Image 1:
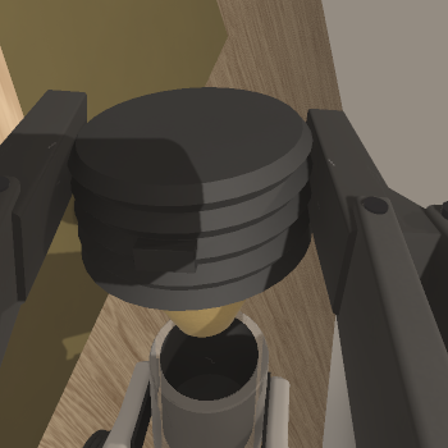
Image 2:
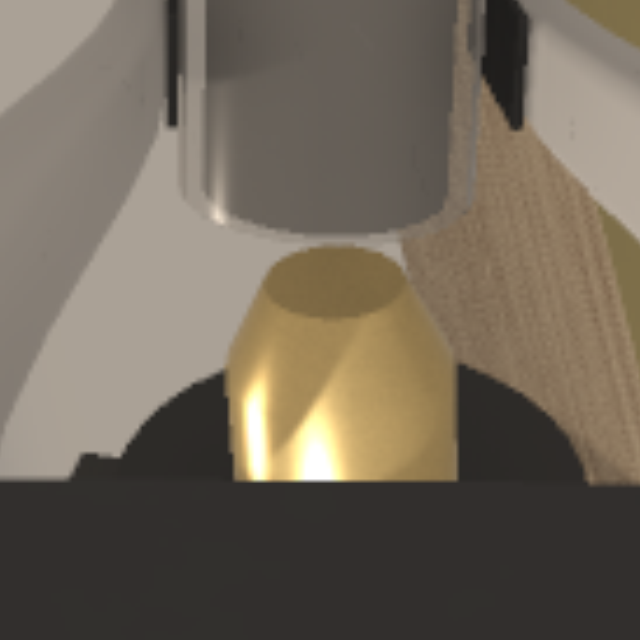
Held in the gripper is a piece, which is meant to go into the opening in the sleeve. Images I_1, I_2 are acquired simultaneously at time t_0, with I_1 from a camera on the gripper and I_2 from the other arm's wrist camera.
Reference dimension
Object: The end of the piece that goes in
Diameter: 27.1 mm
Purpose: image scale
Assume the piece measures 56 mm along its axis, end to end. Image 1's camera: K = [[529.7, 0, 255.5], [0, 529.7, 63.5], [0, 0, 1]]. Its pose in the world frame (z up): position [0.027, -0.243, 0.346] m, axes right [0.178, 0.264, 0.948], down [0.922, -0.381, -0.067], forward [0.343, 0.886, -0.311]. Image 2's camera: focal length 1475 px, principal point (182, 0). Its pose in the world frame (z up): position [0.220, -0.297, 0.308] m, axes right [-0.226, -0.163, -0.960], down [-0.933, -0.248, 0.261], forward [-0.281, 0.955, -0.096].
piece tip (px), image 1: (205, 313)
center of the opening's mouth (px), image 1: (209, 352)
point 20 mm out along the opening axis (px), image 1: (210, 299)
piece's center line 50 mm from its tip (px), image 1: (193, 148)
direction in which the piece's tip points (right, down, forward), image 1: [0.03, 0.95, 0.31]
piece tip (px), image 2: (334, 280)
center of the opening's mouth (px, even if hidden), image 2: (324, 187)
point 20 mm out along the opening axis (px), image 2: (319, 348)
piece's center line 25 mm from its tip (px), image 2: (344, 459)
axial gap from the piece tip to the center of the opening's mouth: 12.5 mm
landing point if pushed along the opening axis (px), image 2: (337, 180)
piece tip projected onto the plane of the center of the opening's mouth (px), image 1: (205, 344)

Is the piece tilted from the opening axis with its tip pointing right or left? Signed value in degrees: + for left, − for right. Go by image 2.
4

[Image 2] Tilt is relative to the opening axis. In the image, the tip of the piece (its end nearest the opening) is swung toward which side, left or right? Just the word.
left

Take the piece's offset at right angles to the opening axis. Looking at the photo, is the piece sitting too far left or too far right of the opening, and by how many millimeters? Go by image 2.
Too far right, 1.5 mm

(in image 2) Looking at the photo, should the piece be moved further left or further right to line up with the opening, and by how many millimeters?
Further left, 1.5 mm

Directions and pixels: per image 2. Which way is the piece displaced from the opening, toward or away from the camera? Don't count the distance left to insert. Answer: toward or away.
away

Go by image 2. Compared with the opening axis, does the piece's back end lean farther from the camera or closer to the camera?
farther

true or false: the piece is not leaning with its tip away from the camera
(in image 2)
true

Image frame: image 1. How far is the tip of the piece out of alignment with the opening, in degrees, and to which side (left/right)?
4 degrees, right

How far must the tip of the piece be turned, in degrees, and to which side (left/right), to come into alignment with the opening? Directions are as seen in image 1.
4 degrees, left

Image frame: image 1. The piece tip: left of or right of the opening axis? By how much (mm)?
left, 1.3 mm

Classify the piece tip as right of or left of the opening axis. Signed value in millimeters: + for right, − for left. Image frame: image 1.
-1.3
